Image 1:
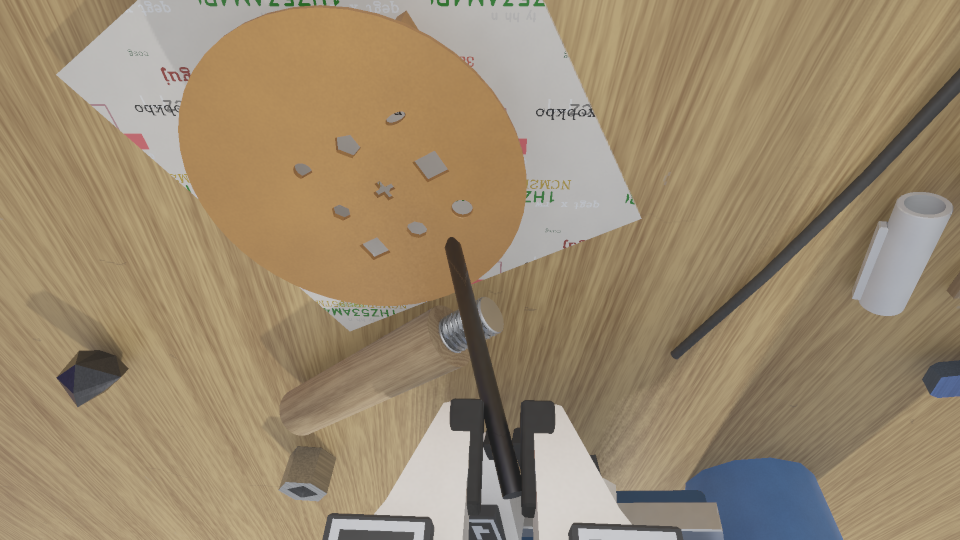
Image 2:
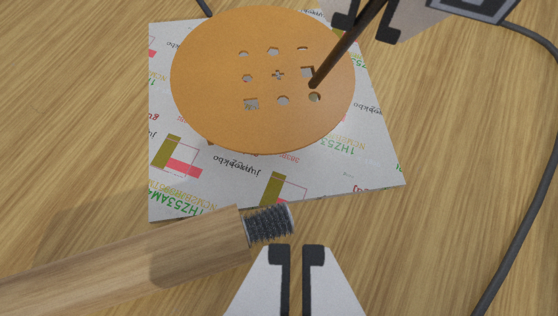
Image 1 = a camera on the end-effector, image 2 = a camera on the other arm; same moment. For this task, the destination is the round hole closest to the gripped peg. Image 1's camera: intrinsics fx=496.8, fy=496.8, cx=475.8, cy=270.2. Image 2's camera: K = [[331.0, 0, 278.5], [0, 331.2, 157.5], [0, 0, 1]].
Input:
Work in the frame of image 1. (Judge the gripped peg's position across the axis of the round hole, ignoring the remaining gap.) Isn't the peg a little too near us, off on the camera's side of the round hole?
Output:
No

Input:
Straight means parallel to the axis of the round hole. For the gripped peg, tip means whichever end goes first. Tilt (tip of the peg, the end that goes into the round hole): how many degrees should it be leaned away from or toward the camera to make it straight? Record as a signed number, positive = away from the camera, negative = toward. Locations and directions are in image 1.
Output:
6°

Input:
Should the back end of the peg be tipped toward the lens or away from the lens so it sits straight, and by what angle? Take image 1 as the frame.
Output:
Toward the lens, 6°

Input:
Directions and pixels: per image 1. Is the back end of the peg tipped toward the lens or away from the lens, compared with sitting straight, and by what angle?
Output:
Away from the lens, 6°

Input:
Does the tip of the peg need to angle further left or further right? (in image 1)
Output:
Further right

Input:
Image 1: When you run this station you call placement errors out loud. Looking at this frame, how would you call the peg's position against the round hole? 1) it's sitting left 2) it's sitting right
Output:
1

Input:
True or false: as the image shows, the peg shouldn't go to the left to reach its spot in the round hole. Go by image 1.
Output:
True

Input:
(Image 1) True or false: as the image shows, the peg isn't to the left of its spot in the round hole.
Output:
False
